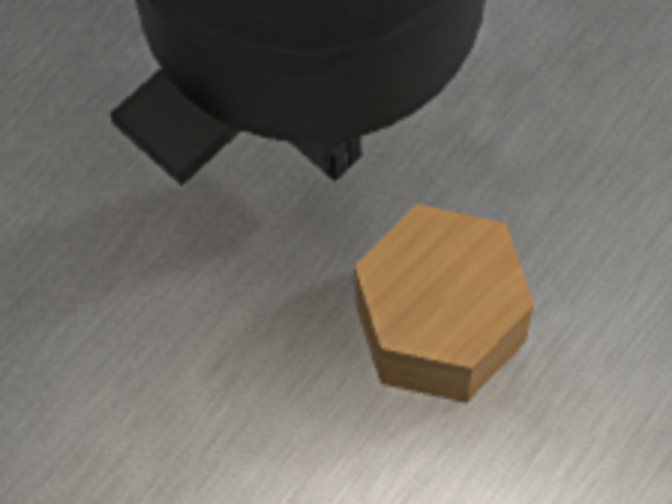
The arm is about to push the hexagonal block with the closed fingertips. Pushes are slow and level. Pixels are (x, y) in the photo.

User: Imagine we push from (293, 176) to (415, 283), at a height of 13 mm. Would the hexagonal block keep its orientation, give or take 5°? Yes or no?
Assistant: Yes
